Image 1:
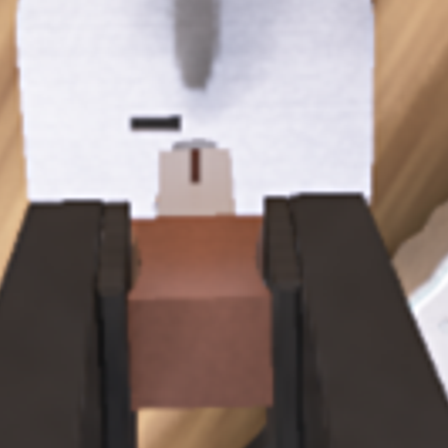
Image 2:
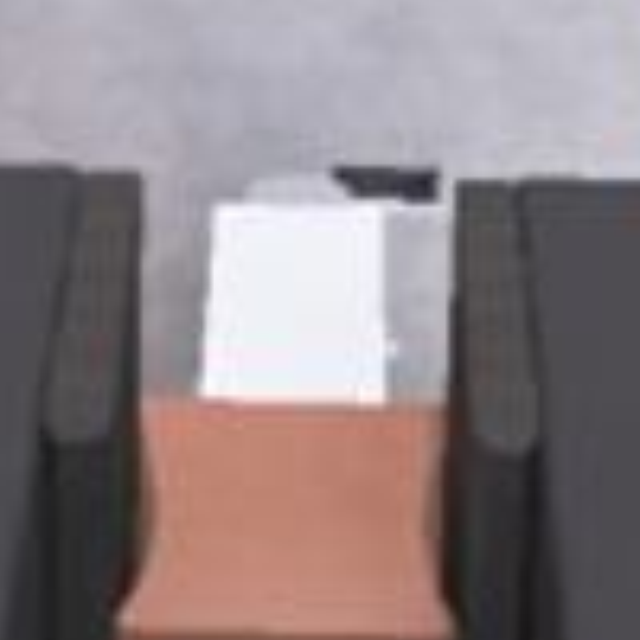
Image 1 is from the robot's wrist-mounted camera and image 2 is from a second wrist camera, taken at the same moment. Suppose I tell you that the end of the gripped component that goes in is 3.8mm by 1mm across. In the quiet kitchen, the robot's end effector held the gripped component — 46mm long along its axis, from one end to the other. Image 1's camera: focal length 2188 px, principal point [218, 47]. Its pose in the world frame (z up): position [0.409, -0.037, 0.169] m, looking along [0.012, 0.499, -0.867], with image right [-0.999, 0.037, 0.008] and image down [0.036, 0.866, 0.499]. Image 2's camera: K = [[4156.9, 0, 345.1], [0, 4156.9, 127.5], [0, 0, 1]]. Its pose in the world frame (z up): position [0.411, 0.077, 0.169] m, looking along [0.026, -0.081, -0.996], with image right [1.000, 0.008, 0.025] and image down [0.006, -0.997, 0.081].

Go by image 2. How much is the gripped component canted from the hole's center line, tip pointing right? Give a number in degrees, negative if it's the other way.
1.3
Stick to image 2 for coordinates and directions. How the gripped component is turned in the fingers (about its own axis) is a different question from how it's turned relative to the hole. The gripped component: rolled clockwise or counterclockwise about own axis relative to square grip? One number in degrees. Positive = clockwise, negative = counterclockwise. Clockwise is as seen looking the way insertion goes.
0.0
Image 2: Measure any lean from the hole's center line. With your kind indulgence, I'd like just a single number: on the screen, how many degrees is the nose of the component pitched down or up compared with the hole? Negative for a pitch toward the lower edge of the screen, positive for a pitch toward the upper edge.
+14.9°
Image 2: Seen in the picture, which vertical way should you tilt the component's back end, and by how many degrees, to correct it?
Up, 14.9°
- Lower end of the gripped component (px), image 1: [194, 141]
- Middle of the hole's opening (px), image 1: [155, 124]
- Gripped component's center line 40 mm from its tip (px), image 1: [199, 320]
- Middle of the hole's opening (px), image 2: [385, 185]
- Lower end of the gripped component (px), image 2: [298, 181]
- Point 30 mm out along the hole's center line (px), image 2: [419, 277]
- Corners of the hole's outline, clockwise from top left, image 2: [331, 167], [440, 169], [439, 204], [330, 202]
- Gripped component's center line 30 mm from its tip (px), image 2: [289, 517]
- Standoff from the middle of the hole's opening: 2.4 mm
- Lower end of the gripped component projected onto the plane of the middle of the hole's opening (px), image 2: [298, 175]
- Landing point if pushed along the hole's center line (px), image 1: [194, 126]
